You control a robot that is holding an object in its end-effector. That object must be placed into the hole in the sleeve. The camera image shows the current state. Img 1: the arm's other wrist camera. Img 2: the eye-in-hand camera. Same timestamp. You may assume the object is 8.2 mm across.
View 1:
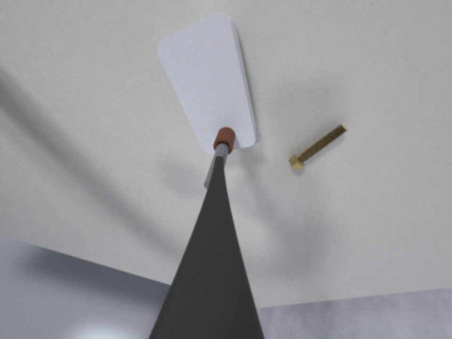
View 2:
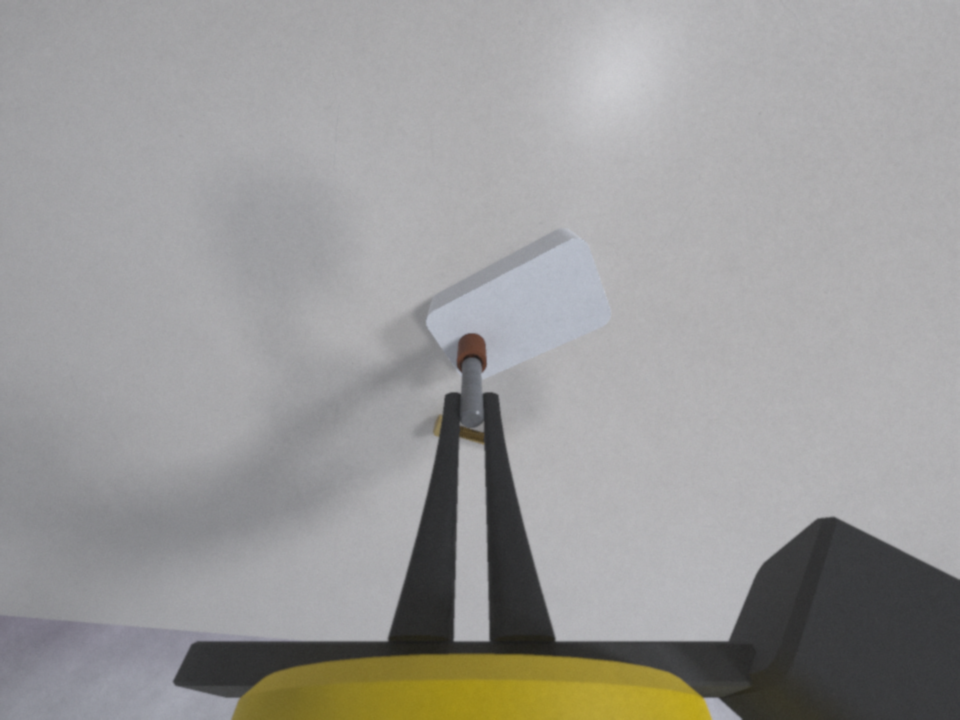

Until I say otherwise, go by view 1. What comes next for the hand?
It's lined up and straight, so push it straight in.
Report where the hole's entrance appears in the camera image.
[223, 147]
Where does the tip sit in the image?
[222, 148]
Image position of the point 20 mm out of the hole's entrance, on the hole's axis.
[217, 166]
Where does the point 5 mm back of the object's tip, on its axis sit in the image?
[221, 152]
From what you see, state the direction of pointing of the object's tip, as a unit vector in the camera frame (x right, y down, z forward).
[0.17, -0.66, 0.73]
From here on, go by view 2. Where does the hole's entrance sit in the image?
[471, 363]
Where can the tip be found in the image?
[471, 365]
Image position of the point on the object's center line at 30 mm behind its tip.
[471, 411]
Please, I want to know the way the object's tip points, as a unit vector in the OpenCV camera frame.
[0.00, -0.53, 0.85]
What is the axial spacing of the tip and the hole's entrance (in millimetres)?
1.1 mm
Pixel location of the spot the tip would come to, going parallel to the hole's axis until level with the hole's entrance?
[471, 363]
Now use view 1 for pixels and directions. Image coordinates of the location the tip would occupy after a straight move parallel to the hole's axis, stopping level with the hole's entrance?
[223, 147]
